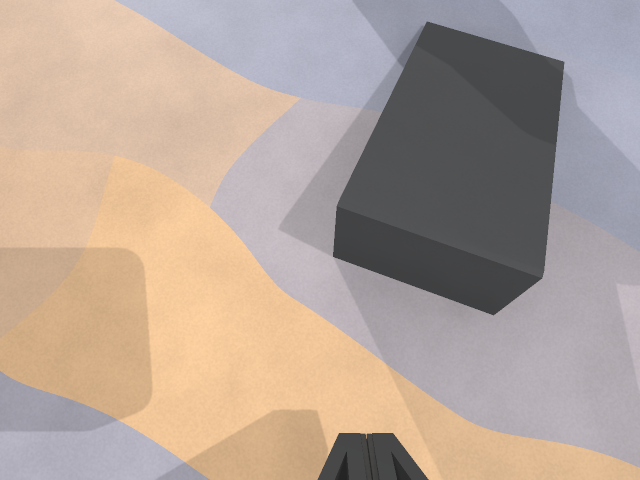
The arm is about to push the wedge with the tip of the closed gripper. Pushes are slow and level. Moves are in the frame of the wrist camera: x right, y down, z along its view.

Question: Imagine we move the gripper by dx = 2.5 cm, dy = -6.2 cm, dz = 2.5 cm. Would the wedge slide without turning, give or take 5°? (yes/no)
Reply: yes

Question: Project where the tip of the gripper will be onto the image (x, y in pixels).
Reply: [454, 181]

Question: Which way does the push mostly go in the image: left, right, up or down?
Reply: up

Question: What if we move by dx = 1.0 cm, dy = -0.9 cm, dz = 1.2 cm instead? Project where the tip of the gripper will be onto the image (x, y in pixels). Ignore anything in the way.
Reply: [401, 395]

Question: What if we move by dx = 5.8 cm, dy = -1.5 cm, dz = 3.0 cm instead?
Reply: [569, 355]
